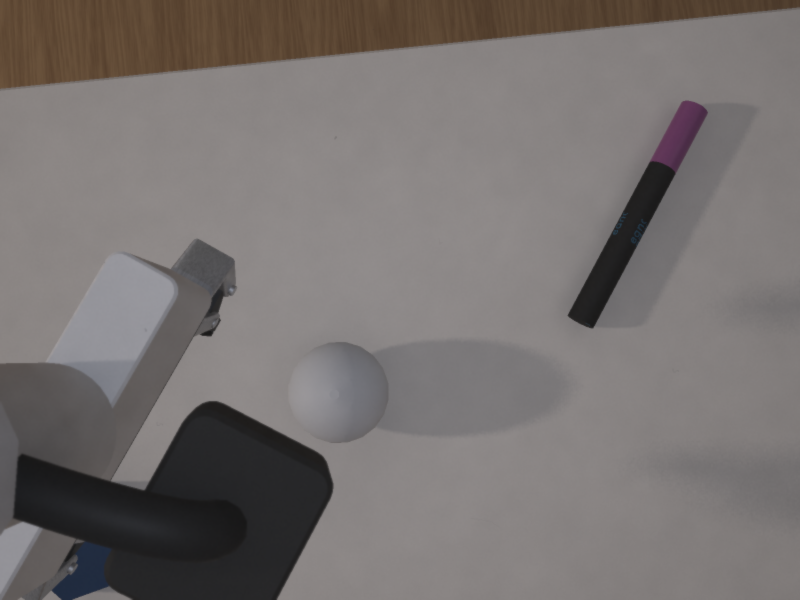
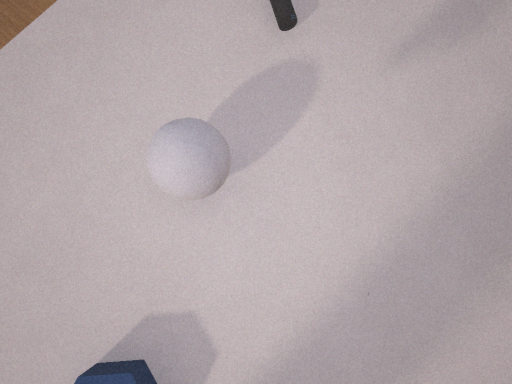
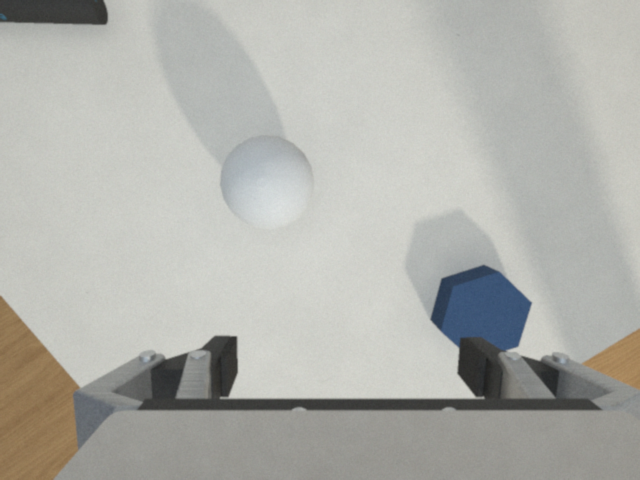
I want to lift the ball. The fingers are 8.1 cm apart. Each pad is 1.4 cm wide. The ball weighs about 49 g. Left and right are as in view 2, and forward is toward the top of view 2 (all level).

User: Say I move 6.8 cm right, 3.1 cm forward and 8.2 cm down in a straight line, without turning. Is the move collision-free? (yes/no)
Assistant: no
